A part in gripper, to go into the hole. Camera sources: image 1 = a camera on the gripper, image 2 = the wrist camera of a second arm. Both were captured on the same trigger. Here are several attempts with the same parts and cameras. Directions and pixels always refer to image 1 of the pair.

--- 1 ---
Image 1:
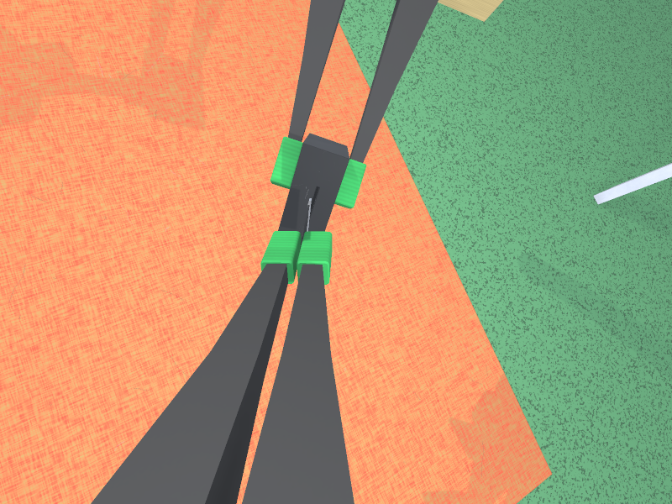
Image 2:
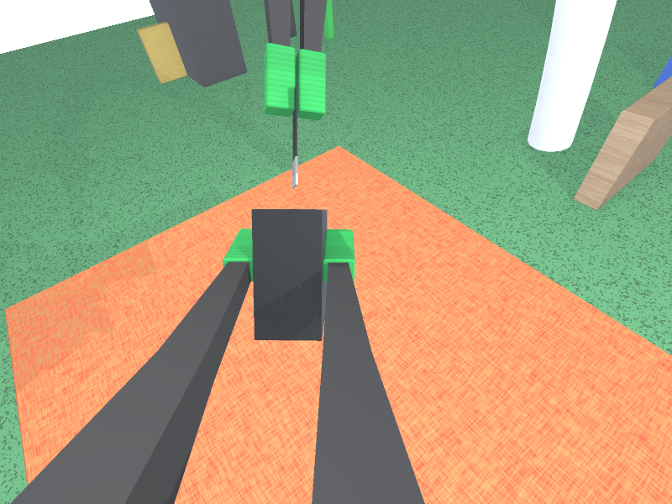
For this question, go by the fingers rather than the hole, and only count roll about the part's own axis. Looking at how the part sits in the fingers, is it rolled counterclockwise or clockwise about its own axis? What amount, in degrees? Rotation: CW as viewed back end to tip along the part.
Clockwise, 7°
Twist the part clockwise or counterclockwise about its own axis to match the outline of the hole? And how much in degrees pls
Clockwise, 11°
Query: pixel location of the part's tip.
[308, 219]
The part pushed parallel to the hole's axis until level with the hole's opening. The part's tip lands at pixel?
[309, 212]

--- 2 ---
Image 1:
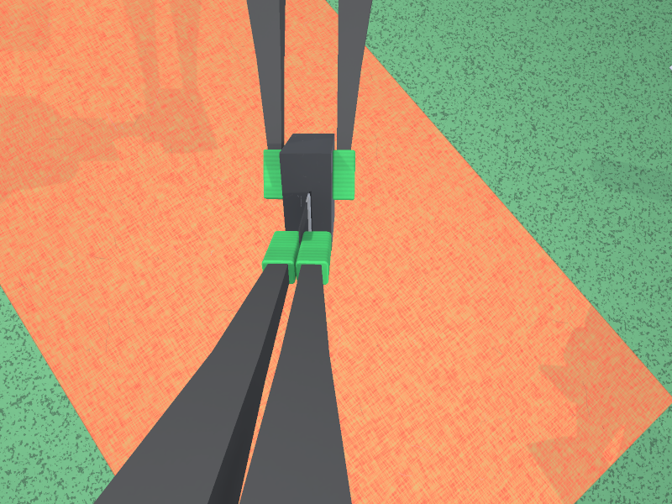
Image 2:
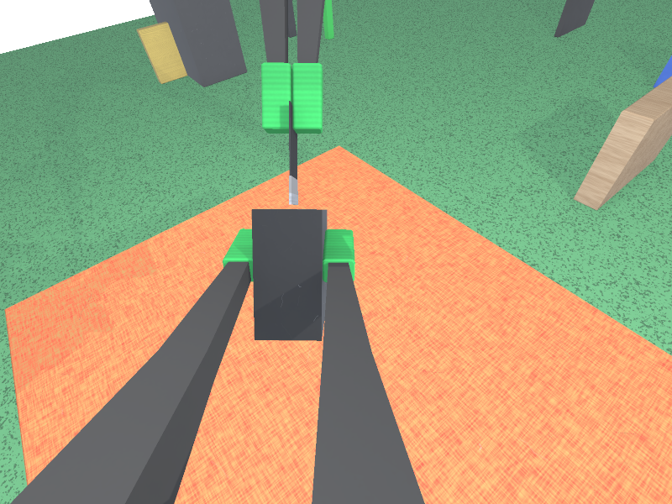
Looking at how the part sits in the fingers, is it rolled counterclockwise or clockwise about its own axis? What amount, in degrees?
0°
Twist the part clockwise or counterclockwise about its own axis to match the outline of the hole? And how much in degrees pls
0°
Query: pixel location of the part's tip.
[309, 214]
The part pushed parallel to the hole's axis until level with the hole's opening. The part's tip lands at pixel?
[310, 212]
